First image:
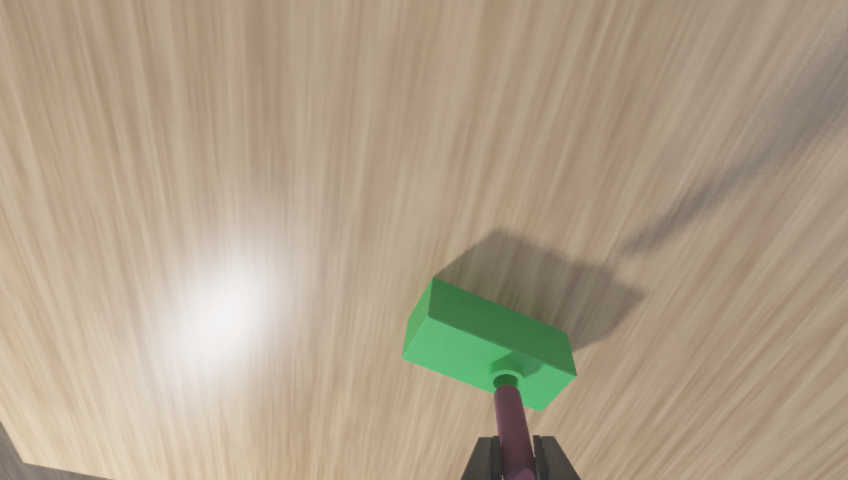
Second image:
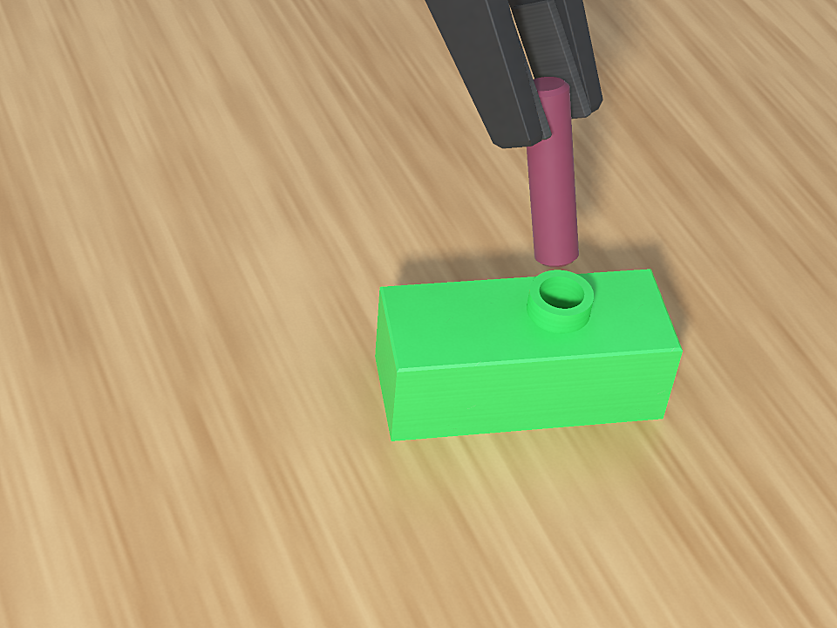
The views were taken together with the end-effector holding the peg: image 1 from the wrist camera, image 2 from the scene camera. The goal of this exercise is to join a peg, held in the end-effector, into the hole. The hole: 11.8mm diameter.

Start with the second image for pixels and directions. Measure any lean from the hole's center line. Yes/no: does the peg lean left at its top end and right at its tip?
yes
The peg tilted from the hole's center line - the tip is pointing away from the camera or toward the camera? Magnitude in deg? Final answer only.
toward, 13.7°
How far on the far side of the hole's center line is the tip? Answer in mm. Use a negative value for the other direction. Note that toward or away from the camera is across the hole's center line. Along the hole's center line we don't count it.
2
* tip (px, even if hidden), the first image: [507, 395]
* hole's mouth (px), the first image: [506, 383]
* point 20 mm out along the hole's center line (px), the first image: [509, 422]
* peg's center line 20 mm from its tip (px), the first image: [511, 424]
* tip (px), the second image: [556, 258]
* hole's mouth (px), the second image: [561, 292]
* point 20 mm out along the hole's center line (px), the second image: [572, 235]
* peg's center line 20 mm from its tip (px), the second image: [552, 188]
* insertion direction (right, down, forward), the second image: [-0.07, 0.70, 0.71]
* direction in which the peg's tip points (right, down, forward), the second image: [0.10, 0.86, 0.50]
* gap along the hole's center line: 9 mm
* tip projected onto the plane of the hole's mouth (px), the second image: [552, 284]
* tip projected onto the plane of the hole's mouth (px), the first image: [505, 377]
